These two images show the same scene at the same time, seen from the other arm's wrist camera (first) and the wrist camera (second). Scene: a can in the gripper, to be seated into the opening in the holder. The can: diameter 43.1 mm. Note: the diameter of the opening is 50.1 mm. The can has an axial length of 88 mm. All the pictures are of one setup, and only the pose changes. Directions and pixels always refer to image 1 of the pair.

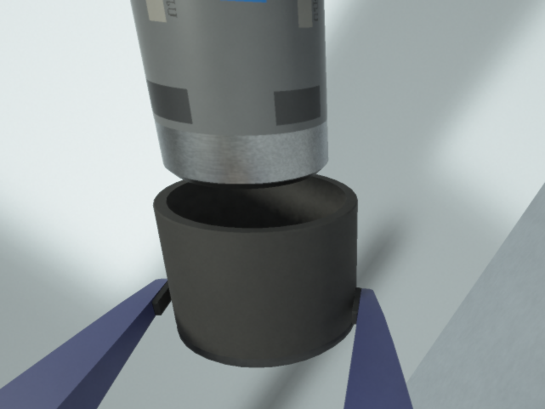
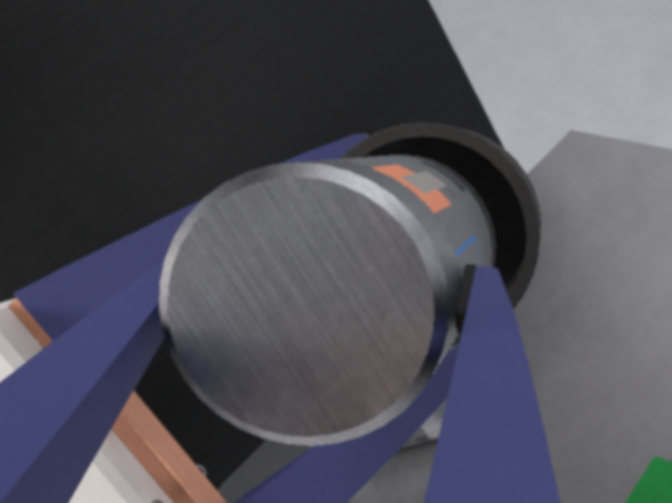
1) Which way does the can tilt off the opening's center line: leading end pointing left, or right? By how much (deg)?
right, 1.0 degrees
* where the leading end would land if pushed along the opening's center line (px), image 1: (252, 199)

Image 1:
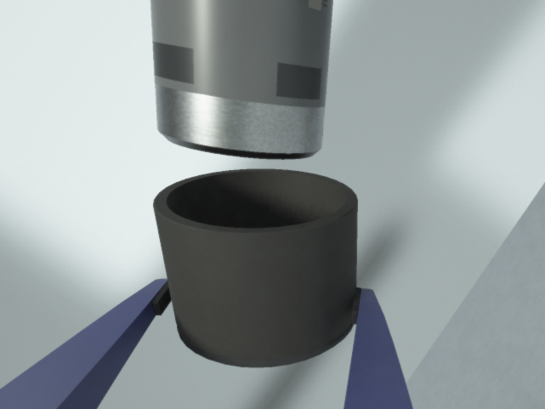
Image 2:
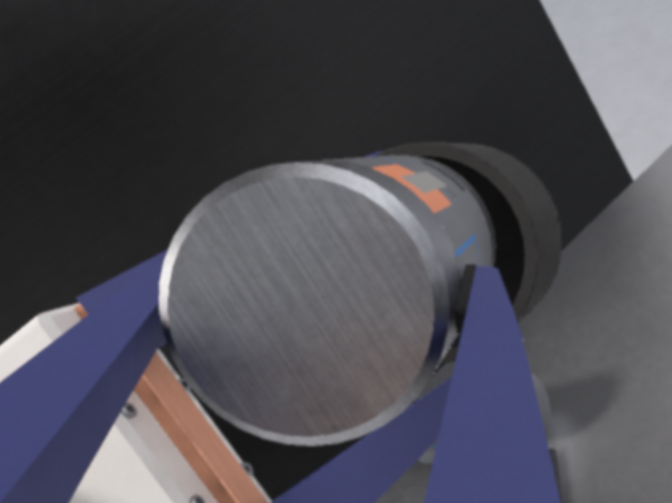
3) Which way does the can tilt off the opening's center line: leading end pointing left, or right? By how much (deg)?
left, 6.3 degrees
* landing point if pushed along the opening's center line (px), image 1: (248, 193)

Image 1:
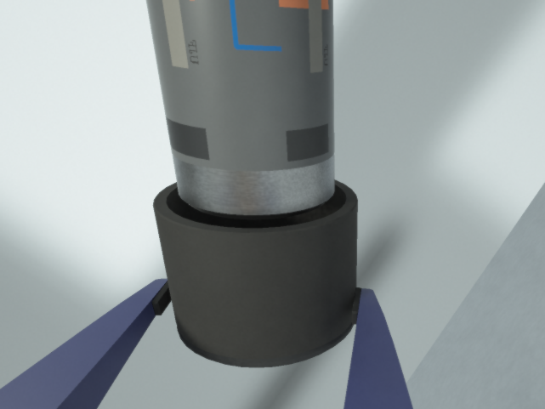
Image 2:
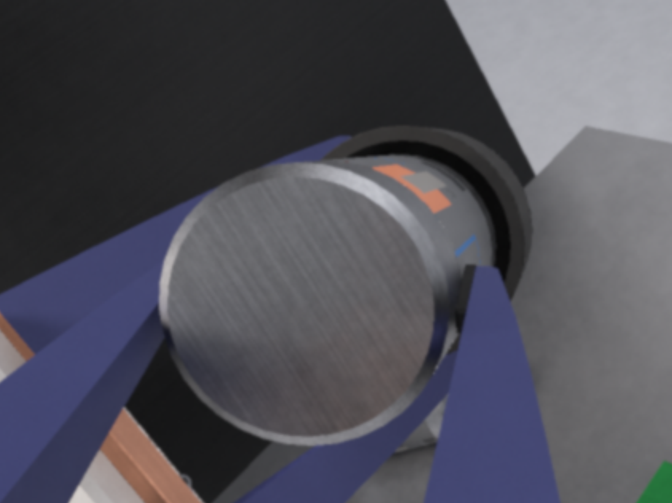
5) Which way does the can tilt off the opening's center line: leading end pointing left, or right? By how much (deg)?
0.0 degrees
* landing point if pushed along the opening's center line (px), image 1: (260, 195)

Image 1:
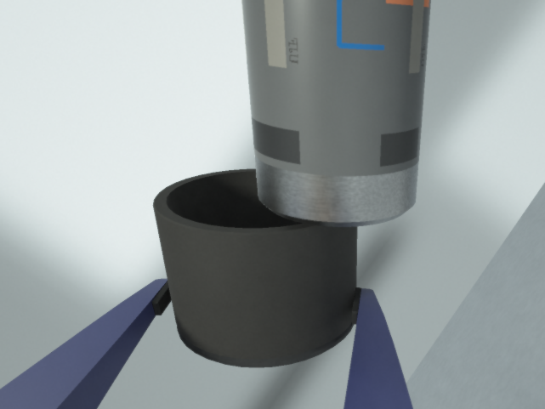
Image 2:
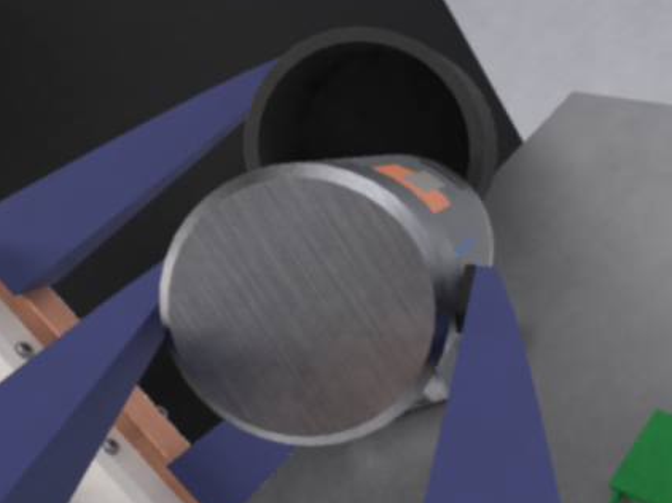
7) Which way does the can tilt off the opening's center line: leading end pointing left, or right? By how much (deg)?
left, 0.1 degrees
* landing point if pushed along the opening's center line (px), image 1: (338, 208)
